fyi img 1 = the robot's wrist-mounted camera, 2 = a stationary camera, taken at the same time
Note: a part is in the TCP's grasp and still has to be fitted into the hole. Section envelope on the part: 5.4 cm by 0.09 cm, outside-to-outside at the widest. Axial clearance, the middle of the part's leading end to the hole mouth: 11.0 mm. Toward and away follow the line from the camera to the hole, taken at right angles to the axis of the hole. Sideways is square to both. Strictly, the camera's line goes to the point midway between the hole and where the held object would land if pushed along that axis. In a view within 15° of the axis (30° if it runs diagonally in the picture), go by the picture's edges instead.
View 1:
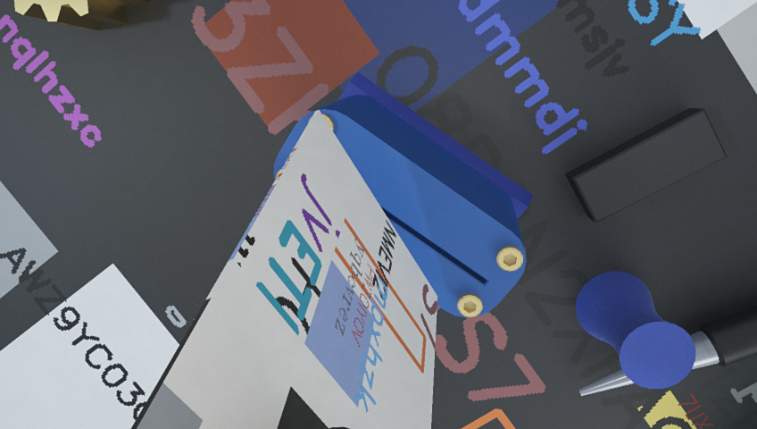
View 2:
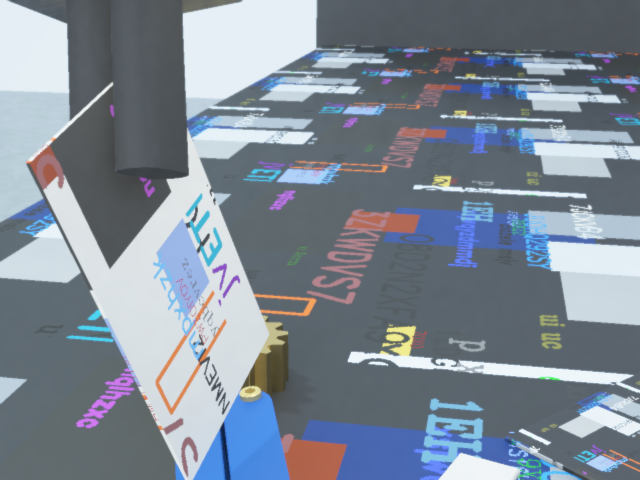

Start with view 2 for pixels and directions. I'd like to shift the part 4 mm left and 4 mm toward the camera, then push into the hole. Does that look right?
Not yet. Swing the part's back end 12 degrees right and 10 degrees away from the camera, pivoting on its tip. Twist it 29 degrees counterclockwise, as seen from its back end. Then make that move, and push it straight in.
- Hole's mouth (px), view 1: (395, 220)
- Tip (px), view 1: (382, 212)
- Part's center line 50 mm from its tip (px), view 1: (341, 399)
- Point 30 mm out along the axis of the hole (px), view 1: (374, 269)
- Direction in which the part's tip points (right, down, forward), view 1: [0.13, -0.55, 0.83]
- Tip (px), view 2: (232, 403)
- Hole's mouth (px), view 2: (224, 452)
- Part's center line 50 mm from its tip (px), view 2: (159, 240)
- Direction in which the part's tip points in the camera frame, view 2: [0.28, 0.82, 0.49]
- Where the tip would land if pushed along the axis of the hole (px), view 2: (238, 441)
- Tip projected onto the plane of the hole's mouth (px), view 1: (389, 198)

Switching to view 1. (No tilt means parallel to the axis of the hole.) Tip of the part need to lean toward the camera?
No

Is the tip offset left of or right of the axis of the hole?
Left

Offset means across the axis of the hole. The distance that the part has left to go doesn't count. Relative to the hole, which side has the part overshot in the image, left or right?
Left
